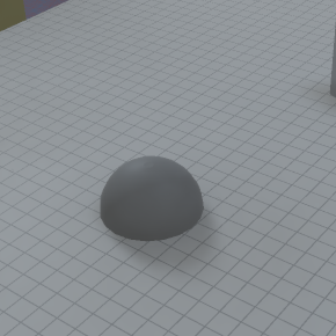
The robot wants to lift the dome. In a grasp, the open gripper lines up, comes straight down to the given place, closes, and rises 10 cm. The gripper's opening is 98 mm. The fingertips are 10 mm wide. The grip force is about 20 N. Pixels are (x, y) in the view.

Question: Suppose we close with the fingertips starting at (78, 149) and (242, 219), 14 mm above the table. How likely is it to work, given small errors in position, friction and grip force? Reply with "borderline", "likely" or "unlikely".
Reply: borderline
